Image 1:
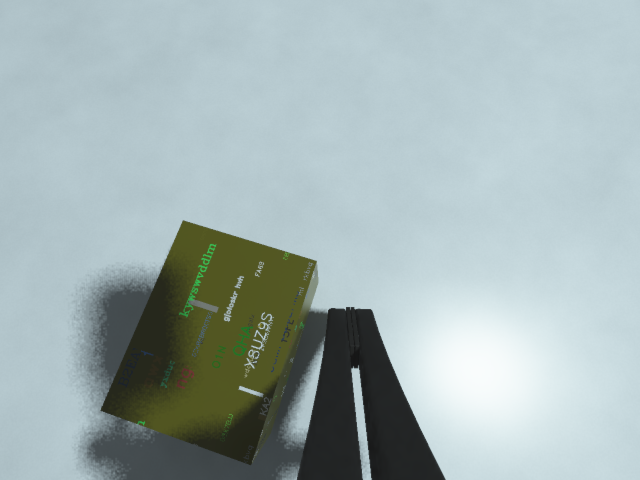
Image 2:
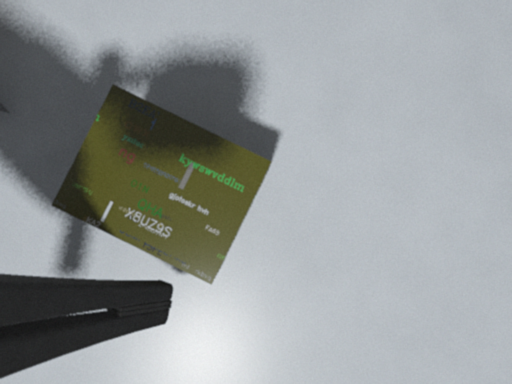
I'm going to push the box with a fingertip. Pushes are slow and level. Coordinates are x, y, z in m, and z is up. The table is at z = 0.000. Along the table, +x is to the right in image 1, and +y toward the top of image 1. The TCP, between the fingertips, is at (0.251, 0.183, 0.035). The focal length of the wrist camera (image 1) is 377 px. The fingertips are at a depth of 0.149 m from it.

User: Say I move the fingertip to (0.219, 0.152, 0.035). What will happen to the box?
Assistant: It slides, and turns clockwise by about 15° (seen from above).

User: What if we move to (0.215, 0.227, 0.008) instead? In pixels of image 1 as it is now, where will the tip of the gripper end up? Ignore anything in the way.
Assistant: (271, 230)

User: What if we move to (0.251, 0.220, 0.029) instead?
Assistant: (347, 231)

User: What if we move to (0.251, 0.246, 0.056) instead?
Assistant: (349, 145)

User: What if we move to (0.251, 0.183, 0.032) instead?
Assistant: (349, 317)

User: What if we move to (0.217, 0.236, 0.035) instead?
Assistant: (268, 192)

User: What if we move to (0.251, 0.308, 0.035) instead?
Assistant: (344, 55)

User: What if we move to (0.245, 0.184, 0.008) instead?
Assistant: (333, 319)
